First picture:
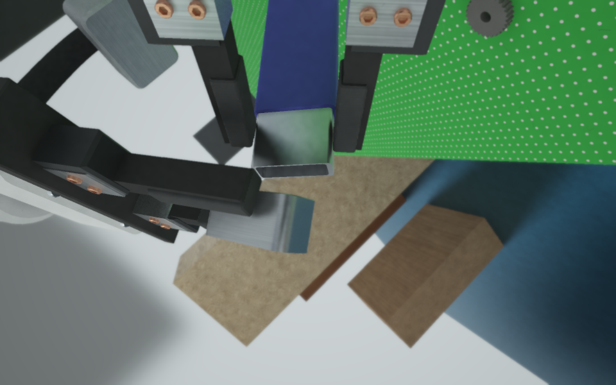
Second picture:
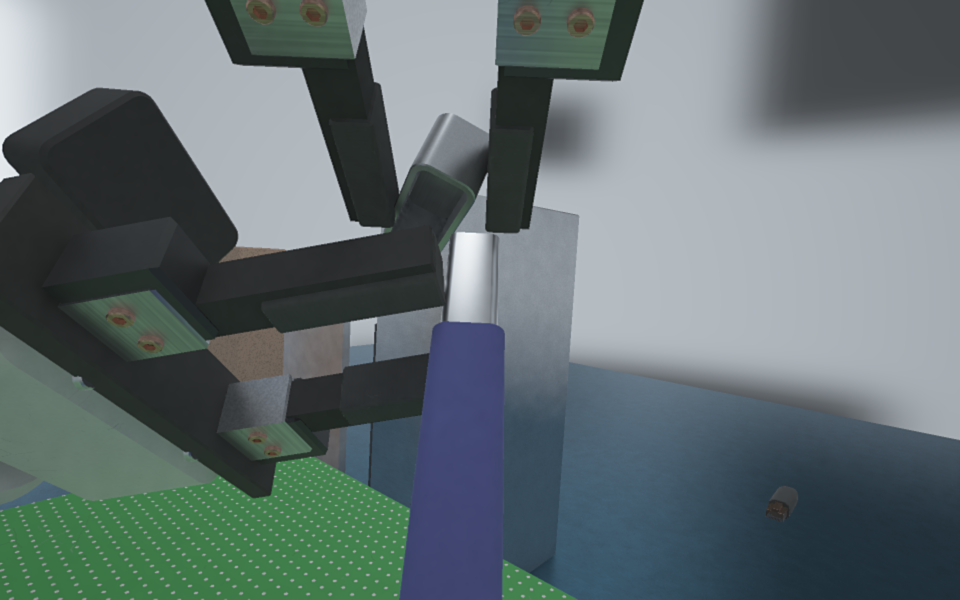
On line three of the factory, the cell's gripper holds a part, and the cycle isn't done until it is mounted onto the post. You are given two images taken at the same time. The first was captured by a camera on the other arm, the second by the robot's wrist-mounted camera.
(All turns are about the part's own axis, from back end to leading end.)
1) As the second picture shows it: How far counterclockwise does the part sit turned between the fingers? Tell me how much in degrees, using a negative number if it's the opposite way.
-21
